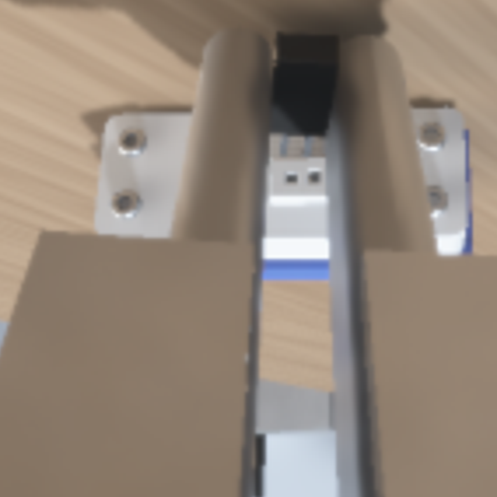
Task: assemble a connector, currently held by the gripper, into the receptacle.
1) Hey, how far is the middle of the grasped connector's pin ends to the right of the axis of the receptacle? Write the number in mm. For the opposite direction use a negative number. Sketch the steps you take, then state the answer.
Tip at (295, 154), receptacle at (302, 176)
Gap along the axis ≈ 9.7 mm
Pushed straight in, it lands at (302, 176)
Its miss has a component of 0.6 px left
Scale that way ≈ 6.29 px/mm
Offset = 0.6 / 6.29 = 0.1 mm
Answer: -0.1
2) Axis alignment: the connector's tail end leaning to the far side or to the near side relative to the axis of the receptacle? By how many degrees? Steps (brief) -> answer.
Tip at (295, 154)
20 mm back along its center line: (303, 79)
If it were straight, that would be at (276, 97)
The difference has a component of 10.3 px to the far side
At about 6.86 px/mm, that's 10.3 / 6.86 = 1.5 mm
Its tail end leans asin(1.5 / 20) = 4° that way, so its tip points to the near side
Answer: 4 degrees to the far side
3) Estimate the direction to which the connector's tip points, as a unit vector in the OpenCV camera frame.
[-0.06, 0.51, 0.86]
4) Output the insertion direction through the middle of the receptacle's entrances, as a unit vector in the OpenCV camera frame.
[0.11, 0.39, 0.91]
